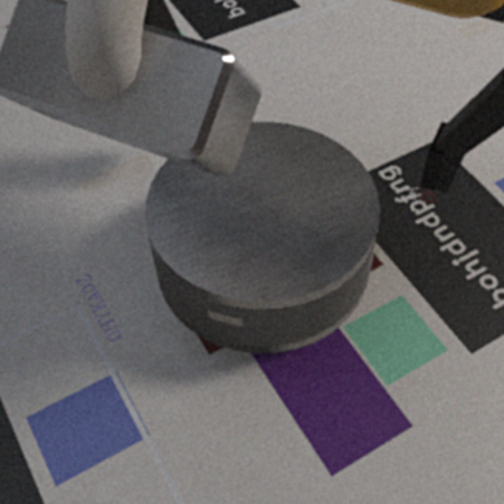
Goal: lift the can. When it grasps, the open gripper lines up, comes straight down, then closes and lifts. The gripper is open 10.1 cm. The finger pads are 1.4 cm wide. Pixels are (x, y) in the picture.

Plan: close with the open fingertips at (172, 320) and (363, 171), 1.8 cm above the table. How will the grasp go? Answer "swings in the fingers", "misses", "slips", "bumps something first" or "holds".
holds
